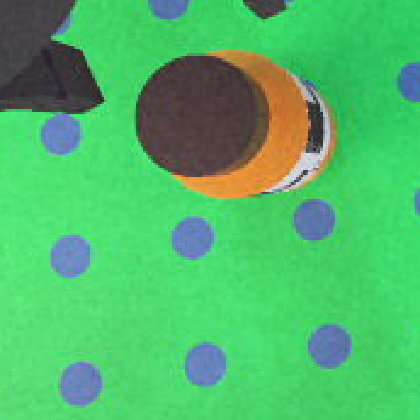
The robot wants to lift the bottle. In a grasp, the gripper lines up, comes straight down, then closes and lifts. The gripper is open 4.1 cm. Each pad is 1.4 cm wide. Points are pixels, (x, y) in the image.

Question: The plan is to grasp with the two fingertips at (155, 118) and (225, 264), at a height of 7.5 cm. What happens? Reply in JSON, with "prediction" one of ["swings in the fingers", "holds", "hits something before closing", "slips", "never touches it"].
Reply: {"prediction": "hits something before closing"}
